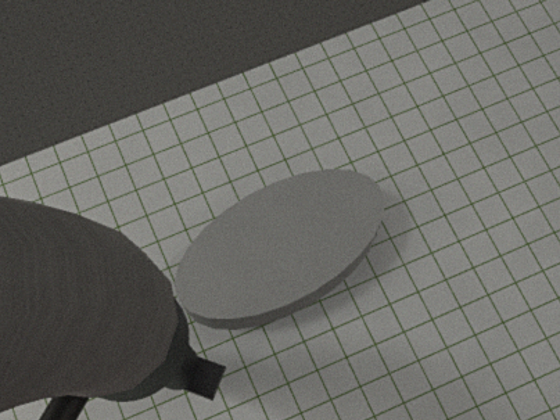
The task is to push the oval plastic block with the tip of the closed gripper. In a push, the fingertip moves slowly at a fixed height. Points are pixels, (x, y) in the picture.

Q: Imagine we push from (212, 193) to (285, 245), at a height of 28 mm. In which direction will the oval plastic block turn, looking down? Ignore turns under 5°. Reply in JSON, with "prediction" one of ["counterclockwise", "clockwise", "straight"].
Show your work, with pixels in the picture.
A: In the picture, it goes mostly right.
The center of mass is at (281, 249). Projected to the push's height, it's at (281, 243).
The push's line passes through the center of mass.
Pushing right, through the center of mass, slides it with almost no turn.
Answer: {"prediction": "straight"}
